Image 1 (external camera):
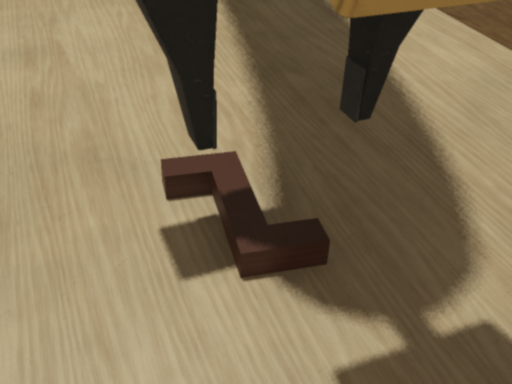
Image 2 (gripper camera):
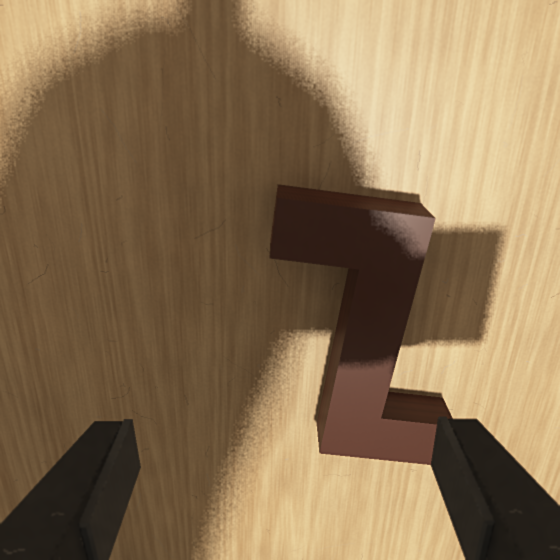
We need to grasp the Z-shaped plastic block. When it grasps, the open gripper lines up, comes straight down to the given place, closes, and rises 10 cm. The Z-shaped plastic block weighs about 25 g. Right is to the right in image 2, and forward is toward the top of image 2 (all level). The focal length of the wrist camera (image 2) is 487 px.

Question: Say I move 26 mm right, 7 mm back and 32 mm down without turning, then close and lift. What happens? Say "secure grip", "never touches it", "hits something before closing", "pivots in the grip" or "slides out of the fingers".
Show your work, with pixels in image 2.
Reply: Open fingertips: (255, 383) and (486, 382)
Their height above the table: 10 mm
Way in: clear.
The fingers overlap it by 4 mm from their tips.
Width at the pads: 17 mm
Once gripped, the pads press on it head-on.
Weight: about 25 g
Center of mass: (366, 336), 15 mm horizontally from the middle of where it's gripped
The pads can hold that.
Answer: secure grip

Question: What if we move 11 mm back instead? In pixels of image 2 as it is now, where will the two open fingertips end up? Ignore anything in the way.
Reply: (142, 477) and (427, 475)

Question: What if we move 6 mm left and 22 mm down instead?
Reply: (137, 385) and (389, 383)

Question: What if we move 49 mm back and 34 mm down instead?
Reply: (181, 482) and (386, 480)

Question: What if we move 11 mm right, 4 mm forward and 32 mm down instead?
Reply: (202, 352) and (440, 350)

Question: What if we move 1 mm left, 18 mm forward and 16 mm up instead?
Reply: (99, 430) and (464, 428)
